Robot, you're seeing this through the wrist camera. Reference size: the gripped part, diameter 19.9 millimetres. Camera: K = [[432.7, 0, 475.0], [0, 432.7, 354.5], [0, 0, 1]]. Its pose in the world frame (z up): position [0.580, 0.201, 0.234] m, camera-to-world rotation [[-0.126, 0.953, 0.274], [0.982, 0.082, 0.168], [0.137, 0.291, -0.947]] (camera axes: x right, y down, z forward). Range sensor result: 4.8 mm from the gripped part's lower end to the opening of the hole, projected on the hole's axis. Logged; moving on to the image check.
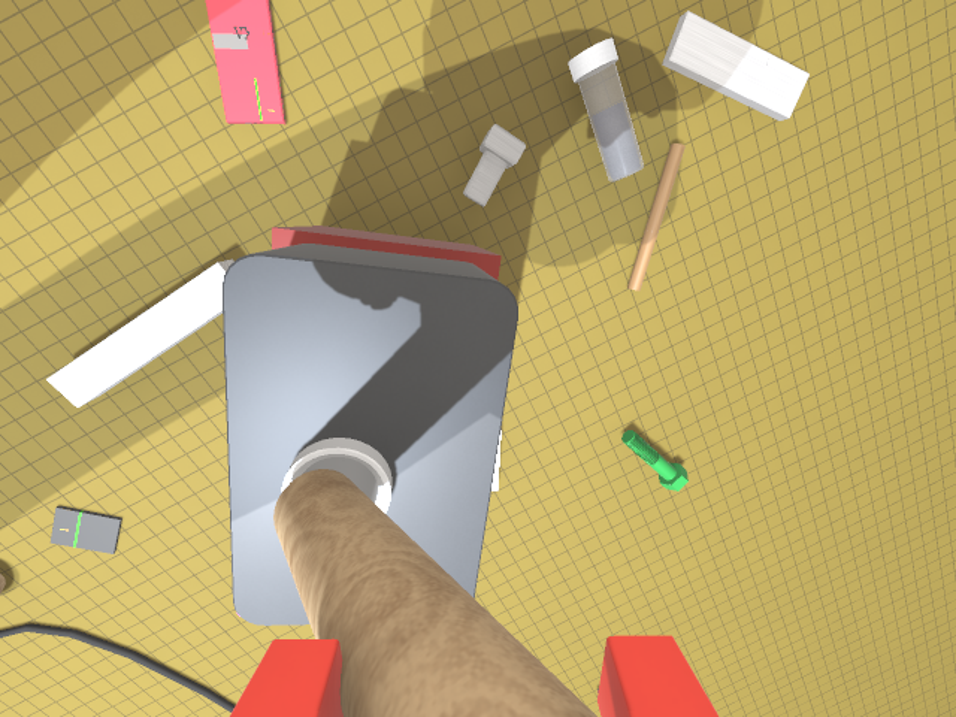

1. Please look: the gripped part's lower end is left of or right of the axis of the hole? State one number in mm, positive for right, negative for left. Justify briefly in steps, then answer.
Tip at (317, 509), hole at (337, 496)
Gap along the axis ≈ 4.8 mm
Pushed straight in, it lands at (321, 497)
Its miss has a component of 14.0 px left
Scale that way ≈ 4.02 px/mm
Offset = 14.0 / 4.02 = 3.5 mm
=> -3.5
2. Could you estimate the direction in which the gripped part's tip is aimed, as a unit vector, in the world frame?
[0.28, -0.38, -0.88]
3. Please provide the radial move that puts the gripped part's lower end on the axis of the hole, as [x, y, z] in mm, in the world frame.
[-0.7, 3.7, 0.0]
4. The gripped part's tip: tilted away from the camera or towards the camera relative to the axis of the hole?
Away
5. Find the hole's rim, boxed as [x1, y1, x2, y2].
[295, 461, 377, 529]
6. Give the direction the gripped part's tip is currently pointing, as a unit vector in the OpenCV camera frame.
[-0.53, -0.02, 0.85]
